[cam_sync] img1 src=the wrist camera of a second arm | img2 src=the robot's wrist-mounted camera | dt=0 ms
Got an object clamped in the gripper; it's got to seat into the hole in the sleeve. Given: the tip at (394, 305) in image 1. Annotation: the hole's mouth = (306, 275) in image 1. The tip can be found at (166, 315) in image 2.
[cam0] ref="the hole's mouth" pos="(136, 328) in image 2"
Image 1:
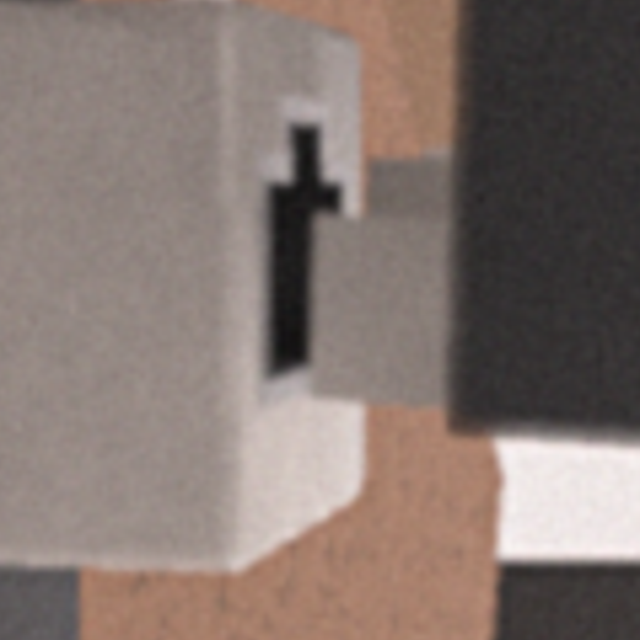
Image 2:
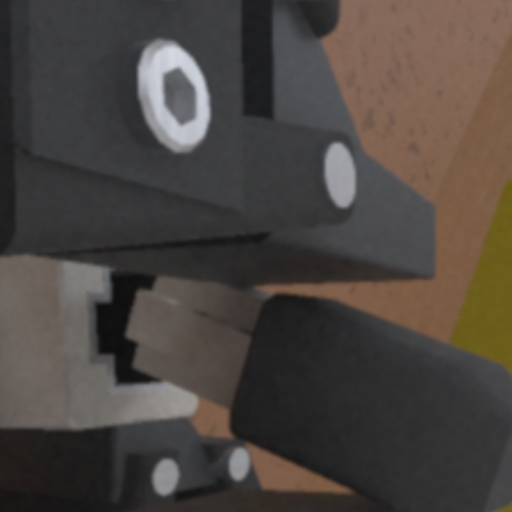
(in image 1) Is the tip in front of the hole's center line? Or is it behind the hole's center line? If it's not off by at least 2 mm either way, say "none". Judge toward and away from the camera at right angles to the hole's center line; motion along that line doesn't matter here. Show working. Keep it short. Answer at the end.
Image 1: tip at (394, 305), hole at (306, 275)
Image 2: tip at (166, 315), hole at (136, 328)
Let g be the gap along the axis, d the offset away from image 1's camera, and s the offset downward in image 1
s ≈ 1.1 mm
In image 1 it looks 3.3 mm out along the axis: 0.97 g + 0.24 d = 3.3
In image 2 it looks -1.3 mm across the axis (down is positive): -1.0 d + 0.07 s = -1.3
Solving: g = 3.1 mm, d = 1.4 mm
Answer: none
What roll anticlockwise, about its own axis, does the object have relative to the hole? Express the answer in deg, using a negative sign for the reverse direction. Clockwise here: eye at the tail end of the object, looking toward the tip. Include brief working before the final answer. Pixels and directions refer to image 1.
Across its tip, its midline runs from (391, 421) to (398, 189)
Matched to the hole, that would run from (393, 420) to (396, 189)
So it's rolled about 2° clockwise
Answer: -2
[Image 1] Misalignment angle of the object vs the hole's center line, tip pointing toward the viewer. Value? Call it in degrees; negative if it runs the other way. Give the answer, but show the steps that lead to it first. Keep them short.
If it were straight, the object would be seen about 79° from end-on
It's seen about 58° from end-on
Its tail end leans 79 - 58 = 21° toward the viewer, so its tip points away from the viewer
Answer: -21
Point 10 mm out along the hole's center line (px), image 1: (573, 276)
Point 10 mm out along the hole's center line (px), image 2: (213, 326)
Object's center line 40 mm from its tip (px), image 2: (497, 454)
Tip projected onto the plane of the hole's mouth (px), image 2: (143, 315)
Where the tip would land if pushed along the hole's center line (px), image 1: (315, 304)
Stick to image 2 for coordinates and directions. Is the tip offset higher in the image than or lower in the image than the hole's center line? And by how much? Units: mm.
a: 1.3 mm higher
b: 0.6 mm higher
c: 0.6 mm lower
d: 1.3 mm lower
a
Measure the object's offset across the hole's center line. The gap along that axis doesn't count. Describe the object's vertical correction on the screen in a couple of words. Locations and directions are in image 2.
Move it down
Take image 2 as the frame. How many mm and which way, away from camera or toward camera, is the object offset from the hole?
1.2 mm away from the camera.
